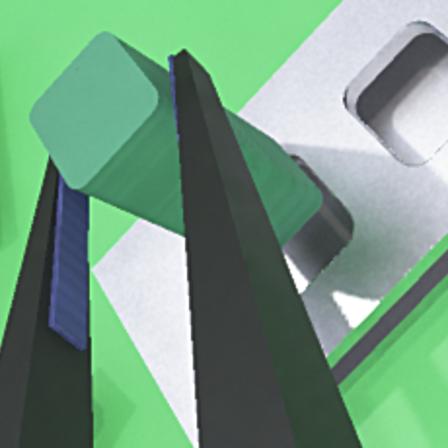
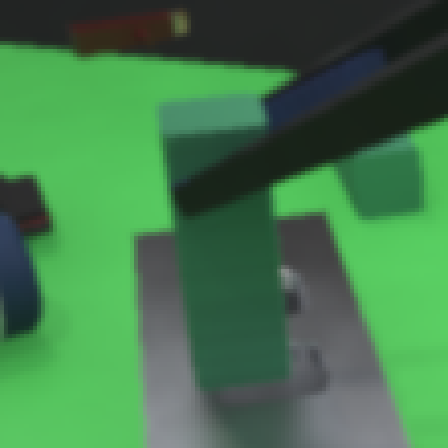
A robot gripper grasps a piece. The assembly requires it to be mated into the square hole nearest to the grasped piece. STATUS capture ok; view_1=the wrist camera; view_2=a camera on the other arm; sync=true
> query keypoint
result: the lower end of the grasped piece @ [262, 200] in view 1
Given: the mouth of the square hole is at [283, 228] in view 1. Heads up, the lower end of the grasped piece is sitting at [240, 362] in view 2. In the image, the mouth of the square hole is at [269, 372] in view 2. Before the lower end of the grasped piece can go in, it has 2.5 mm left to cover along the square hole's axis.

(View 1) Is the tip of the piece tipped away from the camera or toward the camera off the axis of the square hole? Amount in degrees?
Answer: 0°
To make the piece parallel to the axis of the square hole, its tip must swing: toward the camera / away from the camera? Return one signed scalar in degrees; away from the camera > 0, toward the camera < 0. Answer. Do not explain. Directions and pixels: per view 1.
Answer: 0
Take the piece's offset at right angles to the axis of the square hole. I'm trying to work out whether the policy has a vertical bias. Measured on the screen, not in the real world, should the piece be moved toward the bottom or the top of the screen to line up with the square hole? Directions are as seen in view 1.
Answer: Bottom
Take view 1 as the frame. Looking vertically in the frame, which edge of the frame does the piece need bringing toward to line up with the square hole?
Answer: The bottom edge
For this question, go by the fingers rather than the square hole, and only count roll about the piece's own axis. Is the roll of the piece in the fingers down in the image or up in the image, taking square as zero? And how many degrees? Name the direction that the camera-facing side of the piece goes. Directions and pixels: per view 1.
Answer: up, 13°
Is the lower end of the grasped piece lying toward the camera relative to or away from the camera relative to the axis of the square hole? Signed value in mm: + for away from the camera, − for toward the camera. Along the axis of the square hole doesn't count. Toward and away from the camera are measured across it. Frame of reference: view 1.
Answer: 4
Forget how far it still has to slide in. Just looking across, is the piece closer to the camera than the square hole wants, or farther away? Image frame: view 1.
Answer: farther away
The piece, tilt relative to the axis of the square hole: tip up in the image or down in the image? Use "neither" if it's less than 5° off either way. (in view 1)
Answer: neither
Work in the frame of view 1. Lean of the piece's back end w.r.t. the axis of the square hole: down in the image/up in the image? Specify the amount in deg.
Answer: 0°
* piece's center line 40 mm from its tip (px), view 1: [118, 122]
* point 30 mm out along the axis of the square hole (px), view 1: [183, 175]
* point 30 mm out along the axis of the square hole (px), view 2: [251, 217]
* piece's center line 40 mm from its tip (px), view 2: [214, 149]
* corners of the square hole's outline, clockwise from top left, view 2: [212, 354], [315, 340], [330, 391], [220, 407]
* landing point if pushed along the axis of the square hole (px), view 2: [242, 374]
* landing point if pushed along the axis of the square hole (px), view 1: [269, 205]
